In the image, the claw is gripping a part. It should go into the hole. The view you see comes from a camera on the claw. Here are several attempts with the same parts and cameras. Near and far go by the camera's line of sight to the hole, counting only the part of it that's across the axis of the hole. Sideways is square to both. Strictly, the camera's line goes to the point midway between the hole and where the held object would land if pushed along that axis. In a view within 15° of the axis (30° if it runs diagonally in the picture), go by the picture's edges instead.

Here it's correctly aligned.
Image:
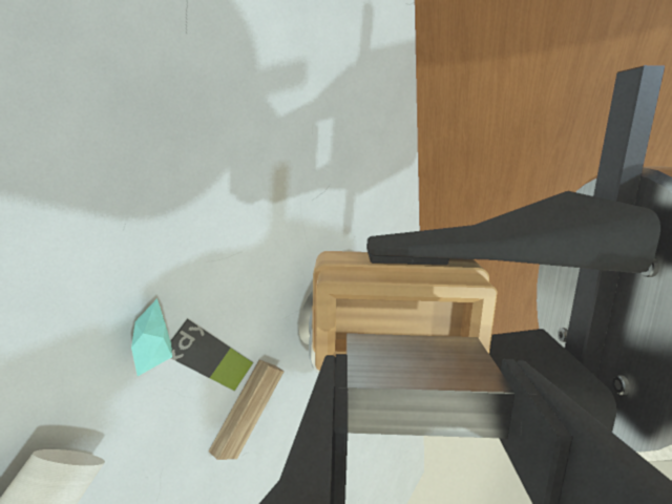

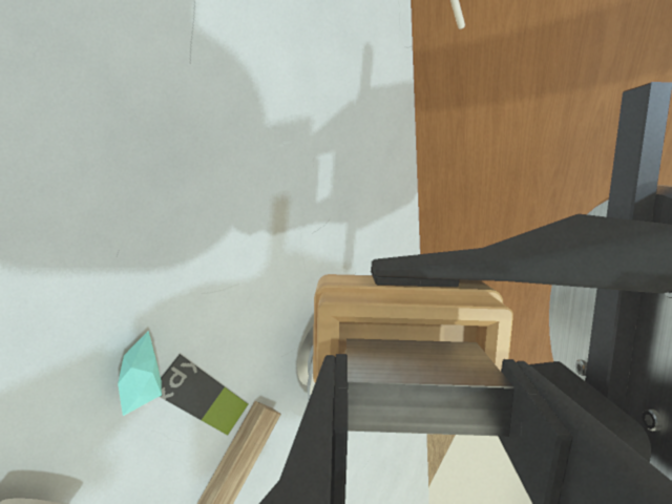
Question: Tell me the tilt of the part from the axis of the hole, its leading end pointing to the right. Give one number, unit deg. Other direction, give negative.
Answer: 0
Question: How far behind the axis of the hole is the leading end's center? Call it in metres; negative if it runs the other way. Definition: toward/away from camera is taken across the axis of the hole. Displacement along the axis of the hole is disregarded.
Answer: -0.0007
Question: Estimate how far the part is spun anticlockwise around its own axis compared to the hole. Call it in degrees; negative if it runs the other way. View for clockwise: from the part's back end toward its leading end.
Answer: 0
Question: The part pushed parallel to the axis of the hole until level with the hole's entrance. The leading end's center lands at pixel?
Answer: (408, 355)

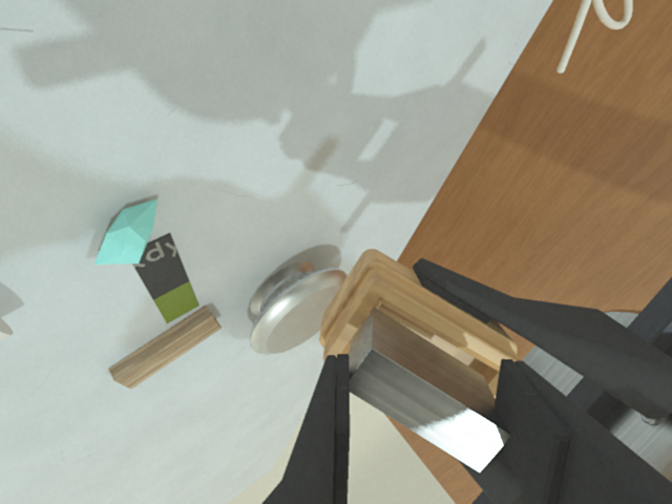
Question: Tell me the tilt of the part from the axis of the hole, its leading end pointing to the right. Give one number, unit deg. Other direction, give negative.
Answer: 4
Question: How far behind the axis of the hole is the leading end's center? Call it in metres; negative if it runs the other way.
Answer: -0.0062
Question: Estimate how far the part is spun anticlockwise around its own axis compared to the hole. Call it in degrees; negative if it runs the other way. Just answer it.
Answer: 0
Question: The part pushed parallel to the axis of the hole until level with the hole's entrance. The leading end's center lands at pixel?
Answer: (412, 345)

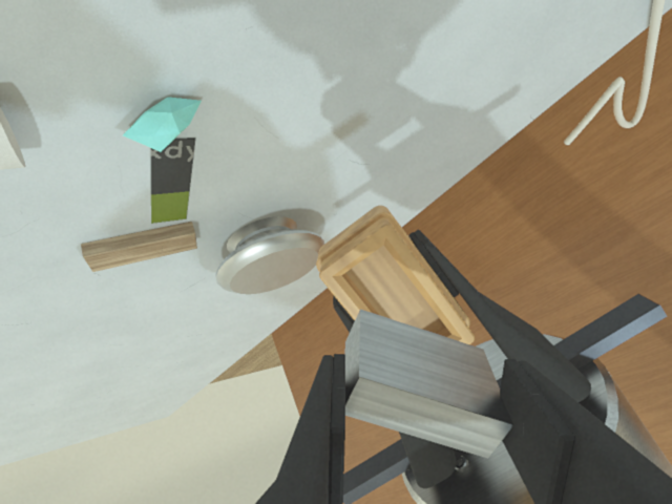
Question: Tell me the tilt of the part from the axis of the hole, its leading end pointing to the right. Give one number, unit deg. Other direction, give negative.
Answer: 5
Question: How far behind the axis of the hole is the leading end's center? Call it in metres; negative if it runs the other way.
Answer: -0.0024
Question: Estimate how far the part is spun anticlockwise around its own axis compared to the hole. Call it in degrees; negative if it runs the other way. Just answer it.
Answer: 33
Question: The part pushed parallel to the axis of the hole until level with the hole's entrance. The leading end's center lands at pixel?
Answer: (398, 299)

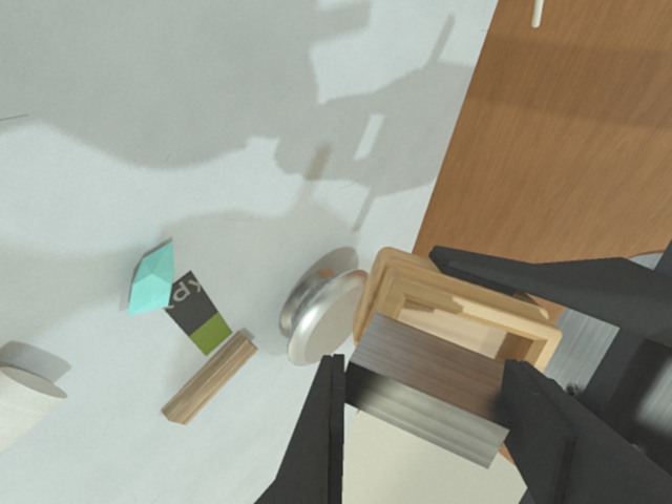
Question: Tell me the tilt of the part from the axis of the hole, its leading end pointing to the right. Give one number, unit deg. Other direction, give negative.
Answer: 18
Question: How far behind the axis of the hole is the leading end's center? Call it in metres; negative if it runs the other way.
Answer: -0.0081
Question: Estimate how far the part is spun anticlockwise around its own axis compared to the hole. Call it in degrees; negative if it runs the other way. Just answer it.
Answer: 3
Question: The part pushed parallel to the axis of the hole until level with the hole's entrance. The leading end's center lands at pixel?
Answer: (422, 334)
